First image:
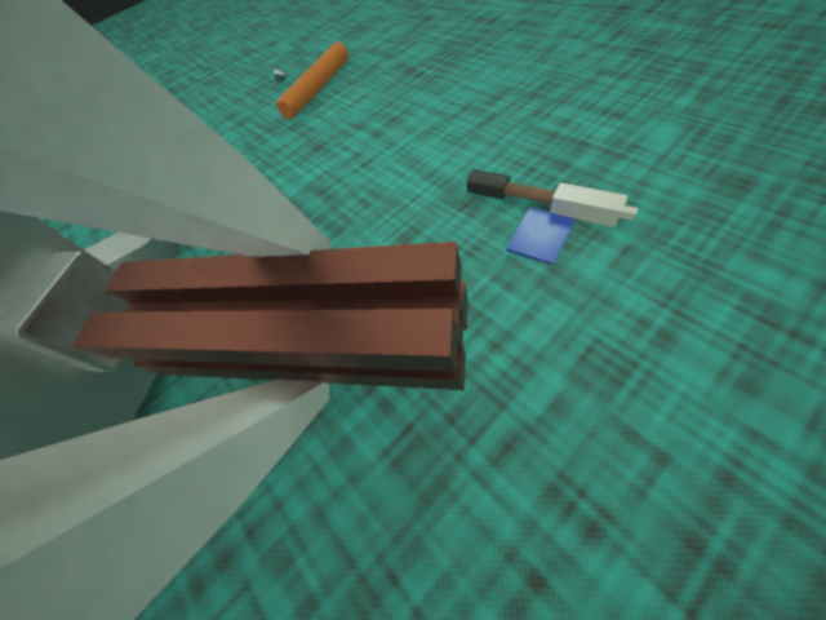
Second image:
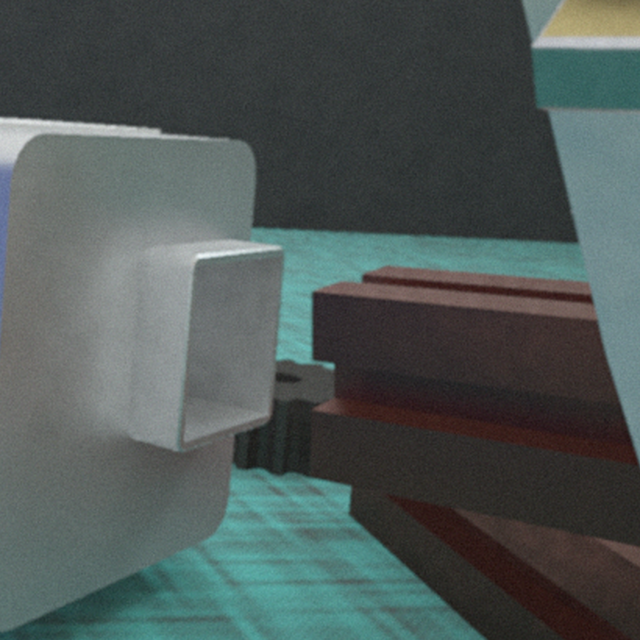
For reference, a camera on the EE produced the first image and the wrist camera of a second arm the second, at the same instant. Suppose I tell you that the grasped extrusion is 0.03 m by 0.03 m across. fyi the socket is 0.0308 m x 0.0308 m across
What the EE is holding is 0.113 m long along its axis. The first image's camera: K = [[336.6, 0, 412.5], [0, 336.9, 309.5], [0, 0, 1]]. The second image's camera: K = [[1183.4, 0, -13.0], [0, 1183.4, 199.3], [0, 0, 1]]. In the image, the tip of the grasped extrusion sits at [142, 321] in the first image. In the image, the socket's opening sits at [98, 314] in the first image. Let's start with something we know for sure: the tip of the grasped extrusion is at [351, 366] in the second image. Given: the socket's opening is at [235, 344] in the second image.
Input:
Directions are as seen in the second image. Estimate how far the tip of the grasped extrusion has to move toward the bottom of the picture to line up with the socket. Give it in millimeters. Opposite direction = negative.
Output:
0
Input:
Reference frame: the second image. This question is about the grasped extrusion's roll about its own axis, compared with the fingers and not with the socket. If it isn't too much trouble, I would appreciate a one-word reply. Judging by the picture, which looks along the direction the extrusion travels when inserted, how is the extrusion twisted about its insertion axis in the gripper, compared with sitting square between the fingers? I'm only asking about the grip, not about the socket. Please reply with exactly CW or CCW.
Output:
CW
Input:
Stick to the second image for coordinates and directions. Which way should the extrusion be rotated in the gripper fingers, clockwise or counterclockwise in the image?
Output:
Counterclockwise
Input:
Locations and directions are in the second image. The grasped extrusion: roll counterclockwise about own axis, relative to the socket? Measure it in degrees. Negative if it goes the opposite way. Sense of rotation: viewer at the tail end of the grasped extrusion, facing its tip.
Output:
4
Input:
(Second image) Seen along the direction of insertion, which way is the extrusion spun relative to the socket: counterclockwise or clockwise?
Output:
It's spun counterclockwise.
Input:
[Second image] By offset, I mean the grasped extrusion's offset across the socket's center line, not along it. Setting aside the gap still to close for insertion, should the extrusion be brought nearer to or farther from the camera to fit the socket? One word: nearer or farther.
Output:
farther
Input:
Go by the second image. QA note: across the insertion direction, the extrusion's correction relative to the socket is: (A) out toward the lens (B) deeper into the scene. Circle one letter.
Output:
B
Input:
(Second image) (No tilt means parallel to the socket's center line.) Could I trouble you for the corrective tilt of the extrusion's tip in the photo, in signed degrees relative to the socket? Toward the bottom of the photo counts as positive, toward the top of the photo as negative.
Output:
-3°
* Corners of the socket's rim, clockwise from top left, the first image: [82, 256], [152, 301], [112, 368], [22, 332]
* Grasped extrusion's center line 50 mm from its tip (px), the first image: [261, 321]
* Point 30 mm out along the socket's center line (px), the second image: [397, 377]
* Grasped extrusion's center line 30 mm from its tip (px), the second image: [542, 393]
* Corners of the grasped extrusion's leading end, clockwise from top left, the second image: [311, 291], [387, 265], [386, 432], [311, 478]
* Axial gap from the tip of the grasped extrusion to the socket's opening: 23 mm
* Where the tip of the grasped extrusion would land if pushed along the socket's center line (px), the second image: [227, 341]
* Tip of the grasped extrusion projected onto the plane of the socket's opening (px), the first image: [91, 319]
